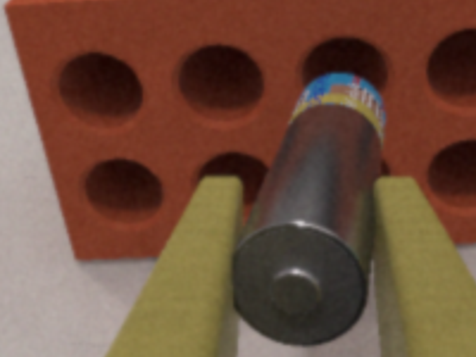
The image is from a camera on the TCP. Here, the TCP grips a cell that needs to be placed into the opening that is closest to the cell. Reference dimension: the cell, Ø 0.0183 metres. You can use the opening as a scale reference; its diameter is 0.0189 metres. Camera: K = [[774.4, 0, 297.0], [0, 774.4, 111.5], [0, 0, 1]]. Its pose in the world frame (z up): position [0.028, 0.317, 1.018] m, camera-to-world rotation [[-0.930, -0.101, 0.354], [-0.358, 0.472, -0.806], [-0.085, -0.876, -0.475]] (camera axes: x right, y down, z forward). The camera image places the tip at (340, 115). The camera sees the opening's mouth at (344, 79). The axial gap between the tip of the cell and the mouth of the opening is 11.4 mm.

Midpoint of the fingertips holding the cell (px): (307, 212)
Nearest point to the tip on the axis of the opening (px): (345, 104)
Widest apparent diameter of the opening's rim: 87 px
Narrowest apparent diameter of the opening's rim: 78 px
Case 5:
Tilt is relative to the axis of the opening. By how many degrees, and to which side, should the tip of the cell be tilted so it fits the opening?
5° to the left
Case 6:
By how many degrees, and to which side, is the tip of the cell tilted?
5° to the right
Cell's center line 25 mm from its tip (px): (328, 163)
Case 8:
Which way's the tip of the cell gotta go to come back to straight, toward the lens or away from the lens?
Toward
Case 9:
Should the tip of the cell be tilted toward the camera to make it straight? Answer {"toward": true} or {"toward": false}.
{"toward": true}
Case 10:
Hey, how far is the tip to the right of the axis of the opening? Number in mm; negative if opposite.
-1.0
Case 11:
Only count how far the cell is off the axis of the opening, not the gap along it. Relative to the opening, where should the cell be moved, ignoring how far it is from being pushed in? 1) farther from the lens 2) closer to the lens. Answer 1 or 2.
2
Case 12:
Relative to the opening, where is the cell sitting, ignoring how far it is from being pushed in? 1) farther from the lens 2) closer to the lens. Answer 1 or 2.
1
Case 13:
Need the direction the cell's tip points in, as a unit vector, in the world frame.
[0.23, -0.96, -0.16]
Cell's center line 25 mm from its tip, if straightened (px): (342, 184)
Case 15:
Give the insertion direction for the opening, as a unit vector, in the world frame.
[0.32, -0.95, 0.00]
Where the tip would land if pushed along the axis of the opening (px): (340, 90)
